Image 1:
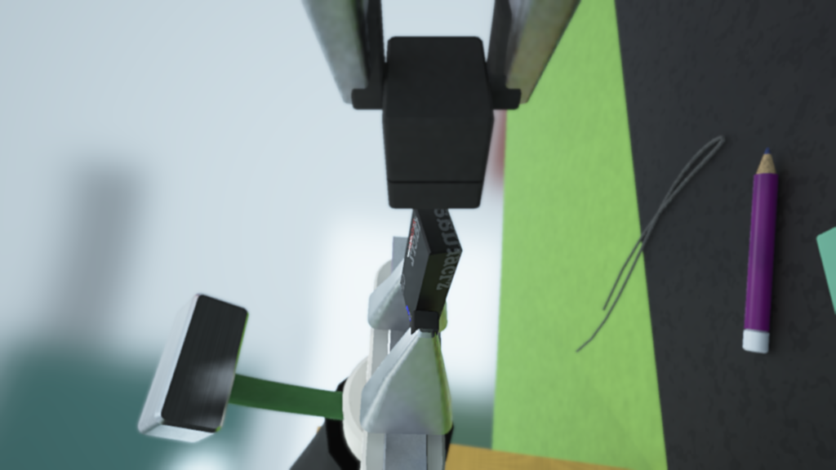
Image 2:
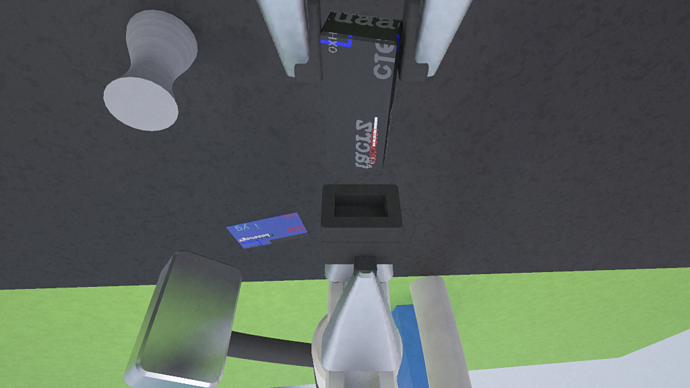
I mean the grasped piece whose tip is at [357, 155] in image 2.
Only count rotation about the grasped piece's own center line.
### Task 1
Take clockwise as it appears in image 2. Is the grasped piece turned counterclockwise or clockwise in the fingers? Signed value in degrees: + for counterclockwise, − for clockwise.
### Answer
-14.0
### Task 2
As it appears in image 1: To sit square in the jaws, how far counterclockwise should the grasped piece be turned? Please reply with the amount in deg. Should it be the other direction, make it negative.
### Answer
-14.0
